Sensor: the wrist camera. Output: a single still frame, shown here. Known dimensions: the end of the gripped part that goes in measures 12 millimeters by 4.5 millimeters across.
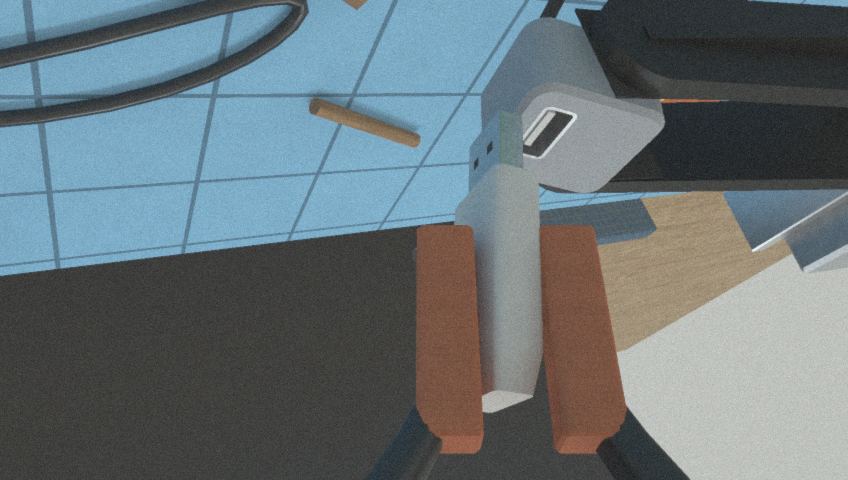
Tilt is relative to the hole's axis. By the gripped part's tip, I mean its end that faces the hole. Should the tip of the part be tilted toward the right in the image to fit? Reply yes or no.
no

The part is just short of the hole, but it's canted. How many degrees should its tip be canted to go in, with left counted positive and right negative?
+2°

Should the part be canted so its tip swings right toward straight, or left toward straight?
Left

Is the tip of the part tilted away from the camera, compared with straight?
No

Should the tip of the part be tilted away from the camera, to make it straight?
Yes

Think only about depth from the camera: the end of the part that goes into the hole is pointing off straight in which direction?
Toward the camera

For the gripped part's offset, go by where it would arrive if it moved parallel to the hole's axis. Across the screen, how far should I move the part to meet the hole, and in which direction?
8.5 mm to the right

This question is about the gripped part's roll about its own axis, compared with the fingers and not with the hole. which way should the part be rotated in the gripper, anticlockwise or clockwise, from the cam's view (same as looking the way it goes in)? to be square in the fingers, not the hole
anticlockwise

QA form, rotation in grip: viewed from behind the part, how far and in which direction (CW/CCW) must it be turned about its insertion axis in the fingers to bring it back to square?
21° CCW

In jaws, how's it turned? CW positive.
+21°

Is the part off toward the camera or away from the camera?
toward the camera
